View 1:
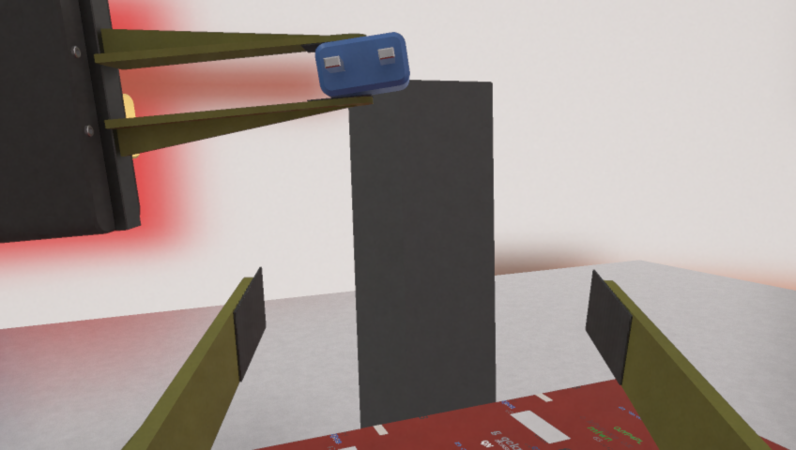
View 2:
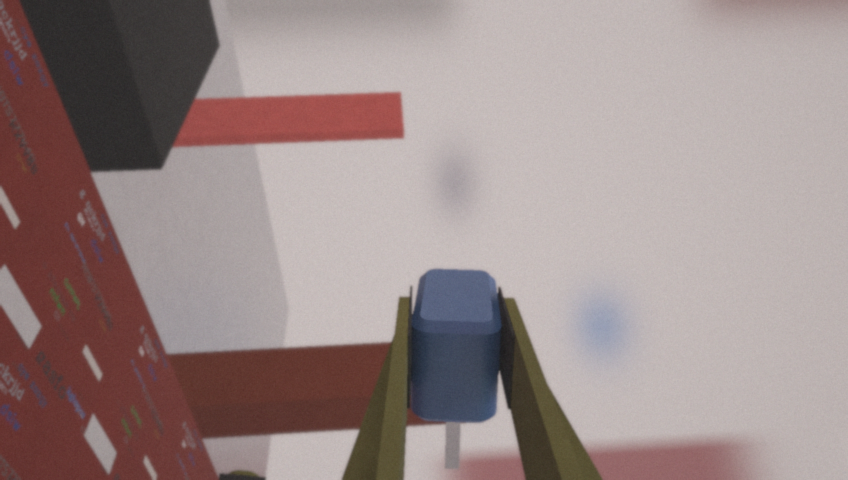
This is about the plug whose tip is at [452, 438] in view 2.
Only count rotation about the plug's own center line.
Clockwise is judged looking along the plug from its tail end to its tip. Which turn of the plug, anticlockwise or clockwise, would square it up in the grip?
anticlockwise
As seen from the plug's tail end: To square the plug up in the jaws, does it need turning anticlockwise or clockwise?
anticlockwise
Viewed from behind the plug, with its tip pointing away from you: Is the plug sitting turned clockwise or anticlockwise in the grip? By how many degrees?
clockwise, 4 deg
